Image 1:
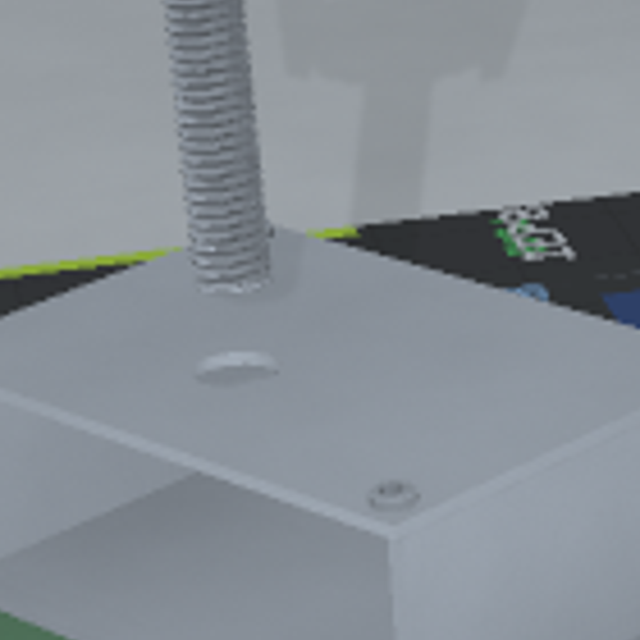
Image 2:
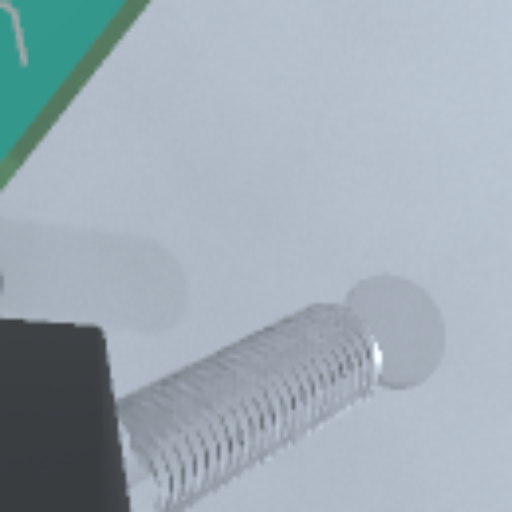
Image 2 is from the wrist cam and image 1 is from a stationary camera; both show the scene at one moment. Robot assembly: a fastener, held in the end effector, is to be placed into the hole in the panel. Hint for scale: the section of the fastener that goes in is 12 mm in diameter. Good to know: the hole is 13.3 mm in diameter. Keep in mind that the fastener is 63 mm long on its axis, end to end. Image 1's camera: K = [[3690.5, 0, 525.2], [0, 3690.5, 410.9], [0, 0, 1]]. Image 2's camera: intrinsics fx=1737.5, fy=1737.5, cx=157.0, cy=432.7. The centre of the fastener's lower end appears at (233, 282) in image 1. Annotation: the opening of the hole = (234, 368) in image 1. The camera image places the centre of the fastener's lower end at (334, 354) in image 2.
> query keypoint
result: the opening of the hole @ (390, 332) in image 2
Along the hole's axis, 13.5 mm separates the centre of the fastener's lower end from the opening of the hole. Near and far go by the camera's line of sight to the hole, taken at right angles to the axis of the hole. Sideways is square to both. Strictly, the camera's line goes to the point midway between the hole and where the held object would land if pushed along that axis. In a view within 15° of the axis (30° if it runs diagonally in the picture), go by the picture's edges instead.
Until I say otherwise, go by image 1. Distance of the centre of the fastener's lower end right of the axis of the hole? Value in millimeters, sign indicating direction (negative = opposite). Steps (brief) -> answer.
Tip at (233, 282), hole at (234, 368)
Gap along the axis ≈ 13.5 mm
Pushed straight in, it lands at (241, 368)
Its miss has a component of 6.4 px right
Scale that way ≈ 6.81 px/mm
Offset = 6.4 / 6.81 = 0.9 mm
Final answer: 0.9

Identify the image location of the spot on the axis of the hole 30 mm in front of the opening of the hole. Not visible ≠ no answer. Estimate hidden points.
(217, 176)

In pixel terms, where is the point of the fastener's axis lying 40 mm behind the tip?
(205, 16)

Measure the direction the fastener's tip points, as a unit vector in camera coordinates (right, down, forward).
[0.07, 0.93, 0.35]

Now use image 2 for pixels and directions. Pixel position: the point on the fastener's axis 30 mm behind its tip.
(175, 441)

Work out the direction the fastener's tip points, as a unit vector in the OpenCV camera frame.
[0.57, -0.30, 0.76]

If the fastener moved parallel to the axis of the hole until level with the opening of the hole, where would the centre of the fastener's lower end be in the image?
(389, 324)
